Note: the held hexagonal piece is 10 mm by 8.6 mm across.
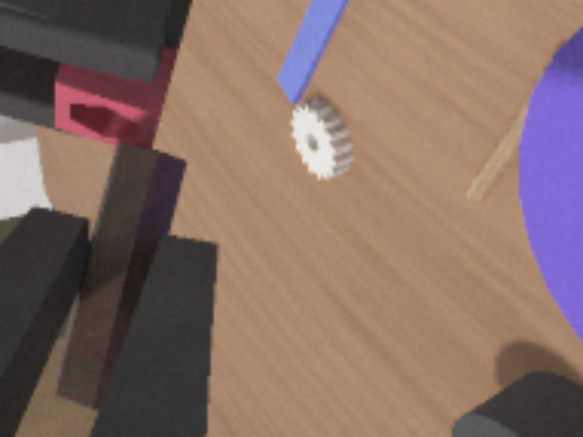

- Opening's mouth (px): (104, 122)
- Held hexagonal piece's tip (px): (151, 152)
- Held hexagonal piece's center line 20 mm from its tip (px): (114, 294)
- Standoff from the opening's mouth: 1 mm
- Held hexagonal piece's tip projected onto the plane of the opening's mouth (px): (154, 142)
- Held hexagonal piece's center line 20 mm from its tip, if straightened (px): (115, 292)

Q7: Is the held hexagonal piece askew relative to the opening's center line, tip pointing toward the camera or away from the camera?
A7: Toward

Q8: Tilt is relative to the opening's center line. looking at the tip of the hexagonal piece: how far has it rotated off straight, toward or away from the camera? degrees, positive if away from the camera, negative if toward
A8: -16°

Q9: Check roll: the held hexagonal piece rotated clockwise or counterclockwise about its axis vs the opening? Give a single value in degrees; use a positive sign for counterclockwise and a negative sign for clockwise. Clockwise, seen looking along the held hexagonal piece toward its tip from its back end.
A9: -9

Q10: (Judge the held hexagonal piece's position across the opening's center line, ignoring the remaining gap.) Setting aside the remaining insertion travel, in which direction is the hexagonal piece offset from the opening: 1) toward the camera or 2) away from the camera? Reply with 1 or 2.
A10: 2
